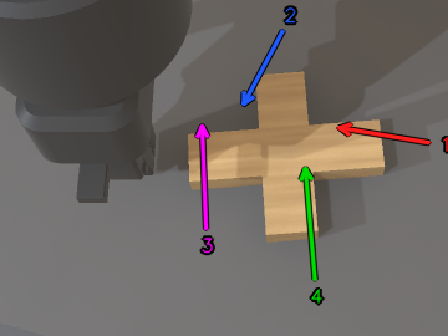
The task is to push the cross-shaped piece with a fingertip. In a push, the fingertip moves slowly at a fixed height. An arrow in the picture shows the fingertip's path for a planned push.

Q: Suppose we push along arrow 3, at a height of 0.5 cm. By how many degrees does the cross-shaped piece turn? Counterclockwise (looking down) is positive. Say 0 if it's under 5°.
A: -40
